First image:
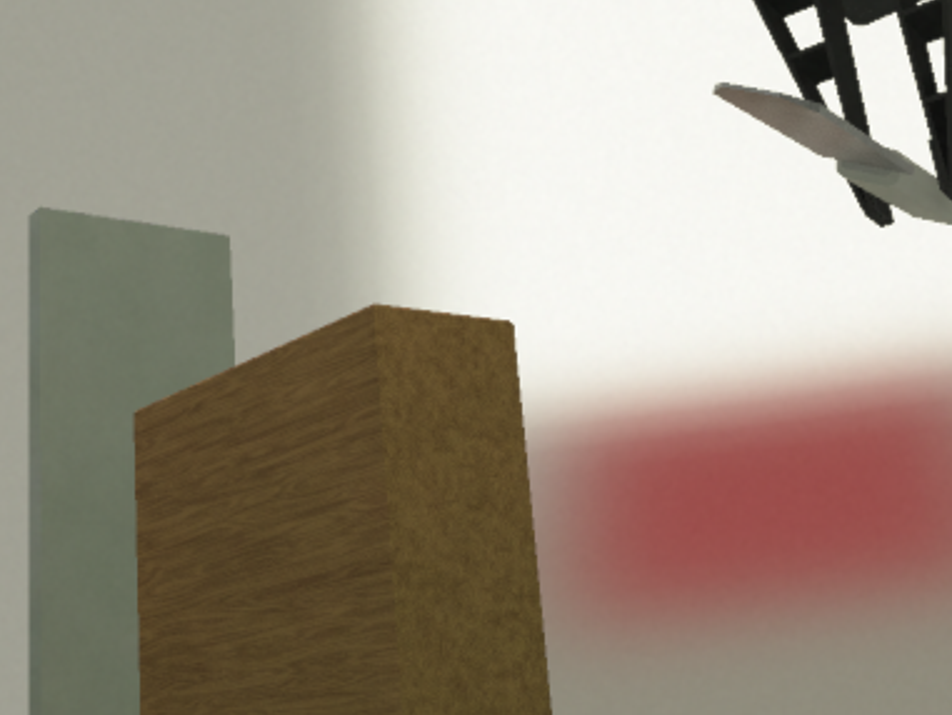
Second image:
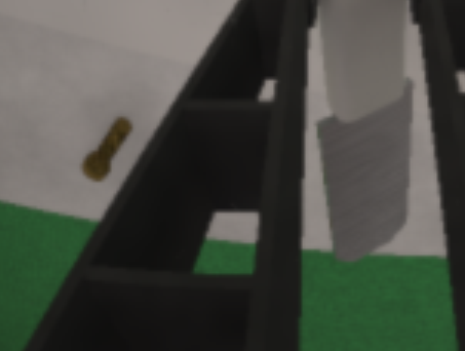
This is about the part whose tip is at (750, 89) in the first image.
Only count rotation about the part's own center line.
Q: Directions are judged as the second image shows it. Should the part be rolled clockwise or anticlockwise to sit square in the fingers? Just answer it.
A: clockwise

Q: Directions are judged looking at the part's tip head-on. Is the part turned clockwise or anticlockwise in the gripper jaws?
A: clockwise
